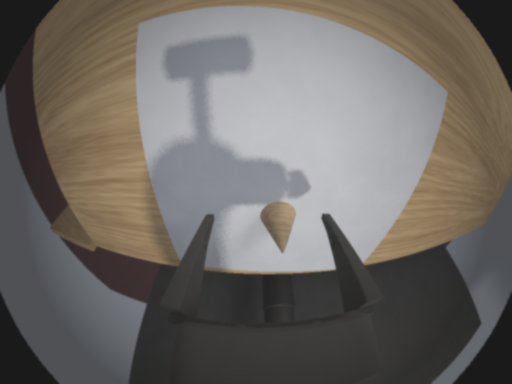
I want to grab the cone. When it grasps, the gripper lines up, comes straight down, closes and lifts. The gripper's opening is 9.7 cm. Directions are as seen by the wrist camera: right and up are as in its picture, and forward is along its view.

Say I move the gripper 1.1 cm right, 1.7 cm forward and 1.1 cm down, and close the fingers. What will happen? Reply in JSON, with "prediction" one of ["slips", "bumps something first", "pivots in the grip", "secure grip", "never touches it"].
{"prediction": "never touches it"}

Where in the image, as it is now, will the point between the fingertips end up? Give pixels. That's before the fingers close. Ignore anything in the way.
[279, 225]

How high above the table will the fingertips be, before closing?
3.4 cm

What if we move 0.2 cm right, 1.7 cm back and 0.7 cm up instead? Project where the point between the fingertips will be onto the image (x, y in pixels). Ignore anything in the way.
[273, 210]

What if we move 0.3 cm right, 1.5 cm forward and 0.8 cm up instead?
[270, 205]
